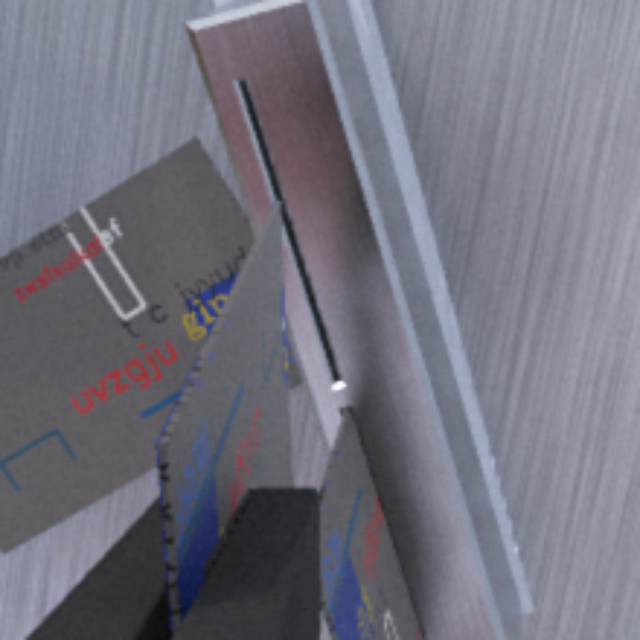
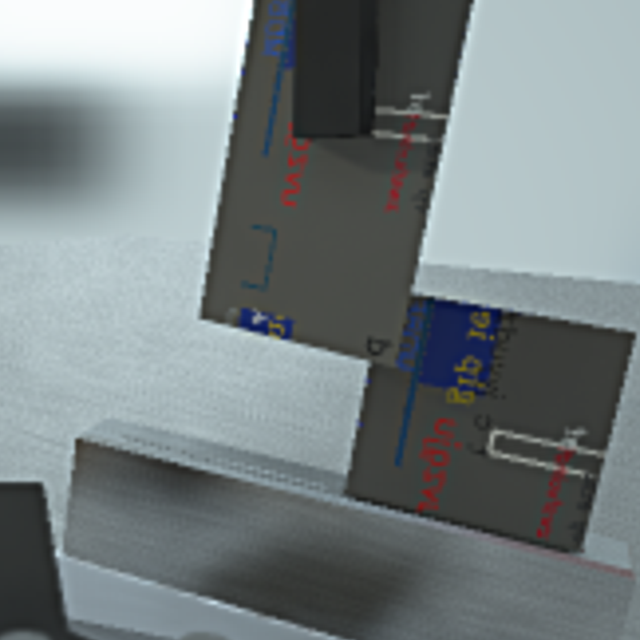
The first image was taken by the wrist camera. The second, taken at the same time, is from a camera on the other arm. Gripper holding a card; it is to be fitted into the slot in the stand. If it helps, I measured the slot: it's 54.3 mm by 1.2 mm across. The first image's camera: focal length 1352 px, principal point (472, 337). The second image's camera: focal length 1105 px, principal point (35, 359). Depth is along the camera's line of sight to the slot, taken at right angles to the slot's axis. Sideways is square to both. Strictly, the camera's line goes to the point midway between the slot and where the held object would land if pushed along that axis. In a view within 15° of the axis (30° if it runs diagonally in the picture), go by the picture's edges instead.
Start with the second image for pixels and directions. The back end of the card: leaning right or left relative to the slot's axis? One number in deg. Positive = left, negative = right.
-0.9
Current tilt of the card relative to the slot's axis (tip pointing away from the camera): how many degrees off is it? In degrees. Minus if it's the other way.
-2.9
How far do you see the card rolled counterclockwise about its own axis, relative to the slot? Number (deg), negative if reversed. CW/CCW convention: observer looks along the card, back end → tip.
-15.0
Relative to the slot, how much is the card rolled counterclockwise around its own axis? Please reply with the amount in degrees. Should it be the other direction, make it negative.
-15.0
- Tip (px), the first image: (285, 380)
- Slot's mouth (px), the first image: (291, 238)
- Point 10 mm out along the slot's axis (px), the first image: (281, 254)
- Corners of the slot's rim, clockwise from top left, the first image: (239, 89), (246, 87), (339, 378), (332, 379)
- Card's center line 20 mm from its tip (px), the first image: (270, 433)
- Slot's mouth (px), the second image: (220, 460)
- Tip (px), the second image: (291, 341)
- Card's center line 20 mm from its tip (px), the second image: (306, 262)
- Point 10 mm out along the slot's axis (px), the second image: (225, 424)
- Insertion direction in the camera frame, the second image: [-0.11, 0.96, 0.25]
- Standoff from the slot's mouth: 34 mm
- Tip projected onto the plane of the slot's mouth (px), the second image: (268, 472)
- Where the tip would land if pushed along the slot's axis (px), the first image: (317, 308)
